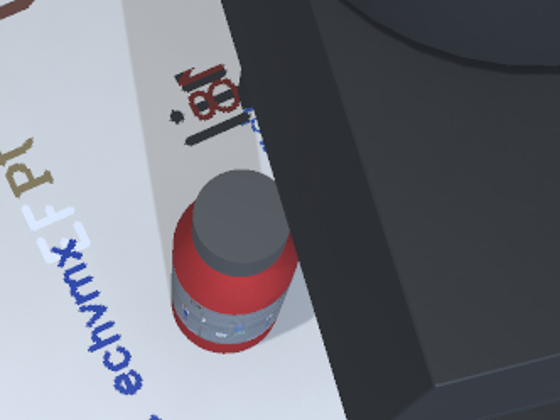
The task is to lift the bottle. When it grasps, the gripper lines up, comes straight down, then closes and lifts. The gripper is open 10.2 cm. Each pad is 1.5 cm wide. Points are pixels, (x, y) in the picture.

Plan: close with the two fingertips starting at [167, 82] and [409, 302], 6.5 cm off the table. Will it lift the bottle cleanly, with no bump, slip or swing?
No
